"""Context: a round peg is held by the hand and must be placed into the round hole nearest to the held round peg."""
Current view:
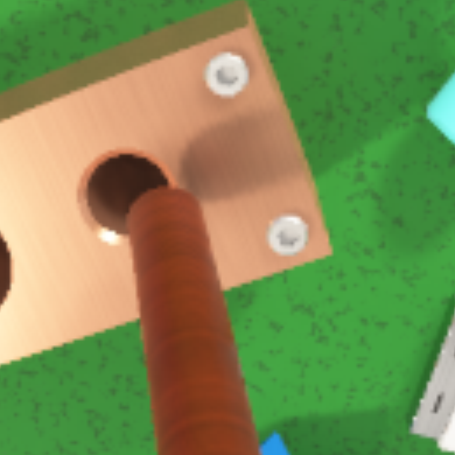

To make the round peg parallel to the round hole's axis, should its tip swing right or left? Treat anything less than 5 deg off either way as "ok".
right
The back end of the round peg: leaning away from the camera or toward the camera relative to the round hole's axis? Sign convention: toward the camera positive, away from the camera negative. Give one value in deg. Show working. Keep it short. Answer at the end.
Tip at (165, 220)
30 mm back along its center line: (190, 352)
If it were straight, that would be at (148, 303)
The difference has a component of 40.6 px away from the camera
At about 7.84 px/mm, that's 40.6 / 7.84 = 5.2 mm
Its back end leans asin(5.2 / 30) = 10° that way, so its tip points toward the camera
Answer: -10
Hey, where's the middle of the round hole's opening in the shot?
(127, 198)
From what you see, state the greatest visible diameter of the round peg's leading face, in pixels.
77 px
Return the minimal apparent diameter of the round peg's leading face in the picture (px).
65 px
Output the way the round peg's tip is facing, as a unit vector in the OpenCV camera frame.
[-0.03, -0.62, 0.79]
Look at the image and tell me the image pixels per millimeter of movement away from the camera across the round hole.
6.3
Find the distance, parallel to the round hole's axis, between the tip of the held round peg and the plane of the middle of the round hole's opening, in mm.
10.3 mm
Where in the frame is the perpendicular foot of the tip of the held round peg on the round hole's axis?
(120, 219)
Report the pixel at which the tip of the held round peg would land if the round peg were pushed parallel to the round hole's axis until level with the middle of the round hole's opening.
(170, 198)
